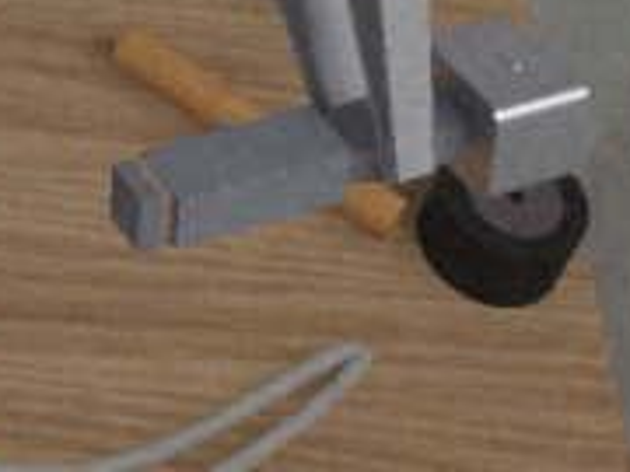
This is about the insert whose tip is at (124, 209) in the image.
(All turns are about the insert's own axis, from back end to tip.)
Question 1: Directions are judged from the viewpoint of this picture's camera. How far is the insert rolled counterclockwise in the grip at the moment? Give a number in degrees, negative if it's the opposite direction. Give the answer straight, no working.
-31
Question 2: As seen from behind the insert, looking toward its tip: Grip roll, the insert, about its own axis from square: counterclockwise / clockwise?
Counterclockwise
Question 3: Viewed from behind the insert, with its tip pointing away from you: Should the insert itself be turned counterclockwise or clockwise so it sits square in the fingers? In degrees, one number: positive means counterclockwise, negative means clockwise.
-31
